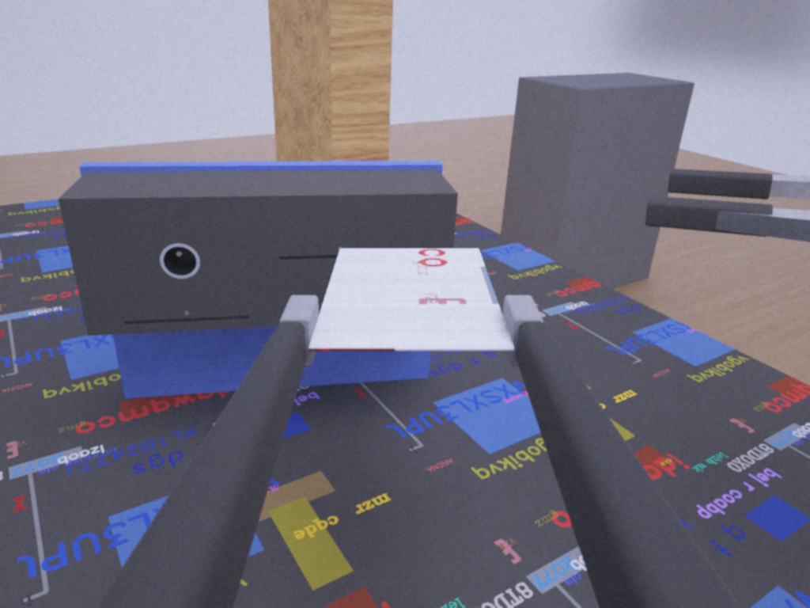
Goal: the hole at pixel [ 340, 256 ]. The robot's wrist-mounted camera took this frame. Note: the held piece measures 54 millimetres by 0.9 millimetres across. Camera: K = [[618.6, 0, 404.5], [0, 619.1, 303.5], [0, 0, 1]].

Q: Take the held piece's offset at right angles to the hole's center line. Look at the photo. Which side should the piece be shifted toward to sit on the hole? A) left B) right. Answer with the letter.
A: A

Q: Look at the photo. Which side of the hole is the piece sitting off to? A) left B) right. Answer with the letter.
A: B

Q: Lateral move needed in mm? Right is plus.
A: -28 mm

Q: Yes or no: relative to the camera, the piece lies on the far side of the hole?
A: No

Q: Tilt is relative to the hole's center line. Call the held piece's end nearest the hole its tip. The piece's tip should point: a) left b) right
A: a

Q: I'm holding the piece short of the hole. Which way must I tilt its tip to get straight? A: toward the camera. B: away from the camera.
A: A

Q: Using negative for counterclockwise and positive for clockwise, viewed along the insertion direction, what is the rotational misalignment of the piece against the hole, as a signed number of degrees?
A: -2°

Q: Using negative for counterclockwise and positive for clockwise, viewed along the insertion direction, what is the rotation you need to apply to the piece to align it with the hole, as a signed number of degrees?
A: +2°
